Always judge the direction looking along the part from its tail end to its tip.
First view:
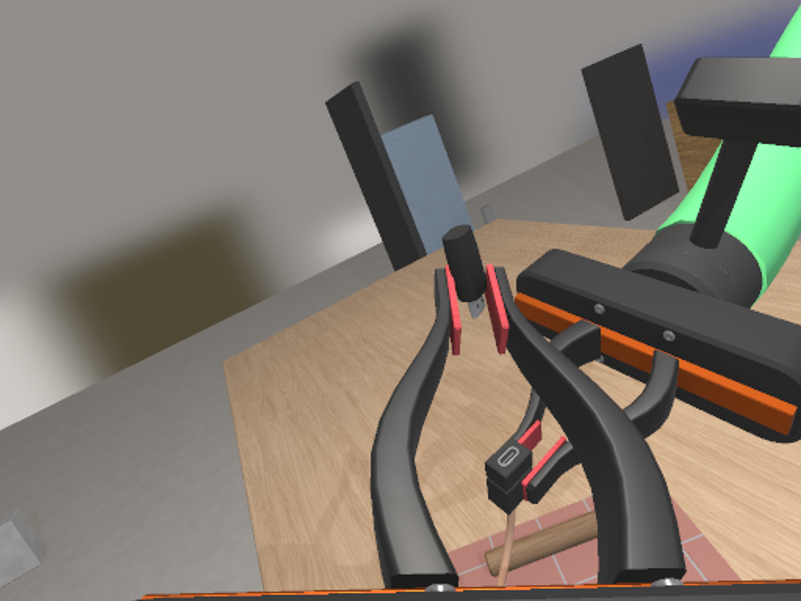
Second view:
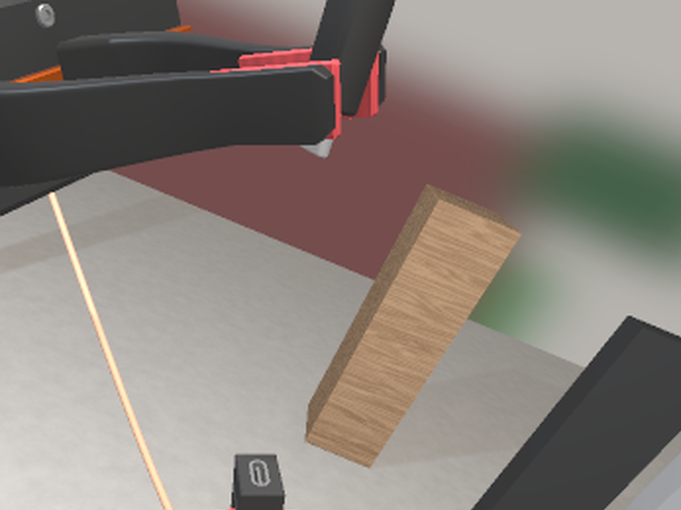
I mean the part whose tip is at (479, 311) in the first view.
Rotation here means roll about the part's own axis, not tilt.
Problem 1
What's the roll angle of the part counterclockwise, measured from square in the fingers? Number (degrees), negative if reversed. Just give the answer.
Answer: -32
